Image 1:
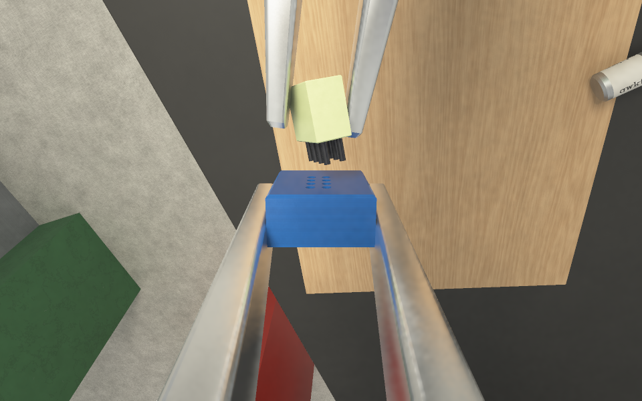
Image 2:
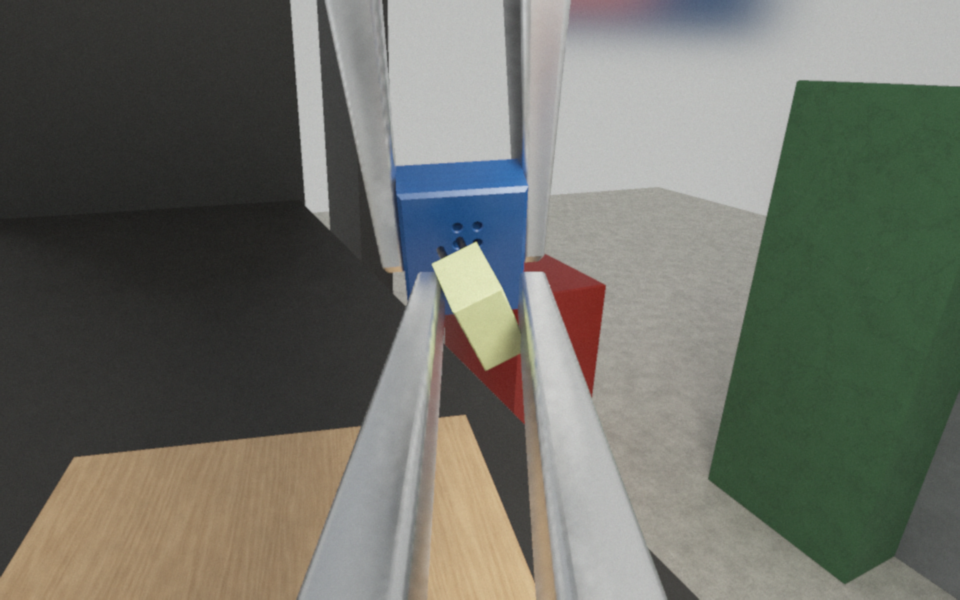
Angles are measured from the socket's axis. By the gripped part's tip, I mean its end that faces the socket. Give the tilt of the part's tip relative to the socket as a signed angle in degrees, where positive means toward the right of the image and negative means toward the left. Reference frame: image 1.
+11°

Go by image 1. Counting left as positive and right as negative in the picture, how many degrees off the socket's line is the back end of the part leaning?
11°

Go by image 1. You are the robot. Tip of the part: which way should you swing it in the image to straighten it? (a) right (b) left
b

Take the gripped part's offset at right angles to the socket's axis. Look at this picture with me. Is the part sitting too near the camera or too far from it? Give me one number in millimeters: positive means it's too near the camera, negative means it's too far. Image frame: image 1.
+0.8 mm

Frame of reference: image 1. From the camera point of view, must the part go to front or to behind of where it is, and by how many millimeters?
To behind, 0.8 mm

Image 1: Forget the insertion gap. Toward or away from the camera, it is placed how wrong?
Too much toward the camera

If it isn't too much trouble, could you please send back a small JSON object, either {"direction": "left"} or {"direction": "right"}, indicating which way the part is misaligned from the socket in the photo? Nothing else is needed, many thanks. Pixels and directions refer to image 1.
{"direction": "right"}

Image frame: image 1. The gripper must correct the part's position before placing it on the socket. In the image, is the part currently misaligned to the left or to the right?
To the right

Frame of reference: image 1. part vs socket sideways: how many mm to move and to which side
2.5 mm, left
